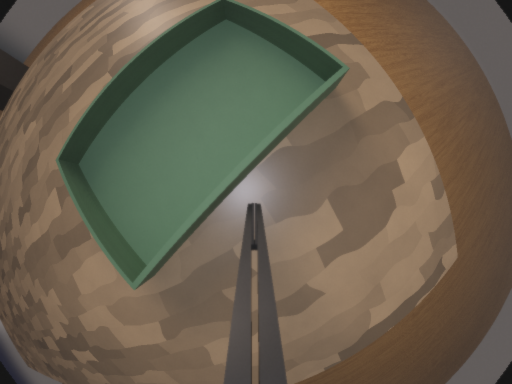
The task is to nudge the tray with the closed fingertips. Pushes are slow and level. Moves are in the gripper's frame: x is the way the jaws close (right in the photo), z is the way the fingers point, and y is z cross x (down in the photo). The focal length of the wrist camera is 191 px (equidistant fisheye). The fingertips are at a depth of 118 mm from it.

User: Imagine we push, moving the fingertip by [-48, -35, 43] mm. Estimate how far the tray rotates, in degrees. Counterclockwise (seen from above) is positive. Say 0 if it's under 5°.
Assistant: 0
